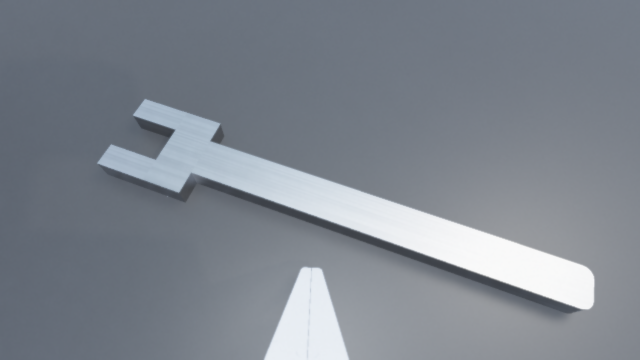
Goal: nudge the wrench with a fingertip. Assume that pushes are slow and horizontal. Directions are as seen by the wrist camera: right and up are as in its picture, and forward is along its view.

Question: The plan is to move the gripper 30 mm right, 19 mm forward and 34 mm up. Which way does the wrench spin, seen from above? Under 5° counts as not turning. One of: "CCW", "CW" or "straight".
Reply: CCW
